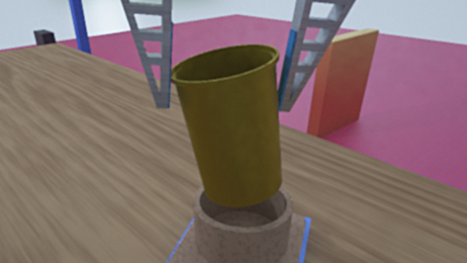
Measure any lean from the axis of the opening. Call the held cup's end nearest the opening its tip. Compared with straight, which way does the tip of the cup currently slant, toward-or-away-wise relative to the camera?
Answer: Away from the camera
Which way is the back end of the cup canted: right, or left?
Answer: It's canted left.
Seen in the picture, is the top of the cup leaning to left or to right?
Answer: left
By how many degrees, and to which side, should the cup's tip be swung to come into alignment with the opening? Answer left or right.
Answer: 10 degrees, left
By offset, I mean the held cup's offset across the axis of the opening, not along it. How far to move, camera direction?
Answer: 4.8 mm away from the camera.
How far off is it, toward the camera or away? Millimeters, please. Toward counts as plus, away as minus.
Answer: +4.8 mm
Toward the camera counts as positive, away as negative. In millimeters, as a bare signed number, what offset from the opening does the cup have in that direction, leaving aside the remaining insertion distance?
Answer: 4.8
